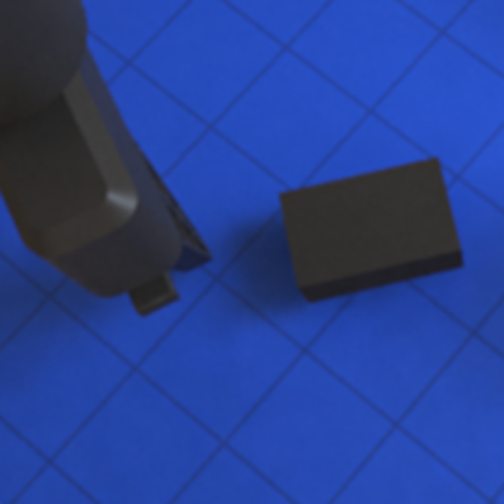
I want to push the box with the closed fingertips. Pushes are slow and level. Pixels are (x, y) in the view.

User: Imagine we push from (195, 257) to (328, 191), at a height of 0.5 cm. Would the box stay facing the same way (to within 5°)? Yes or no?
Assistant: No
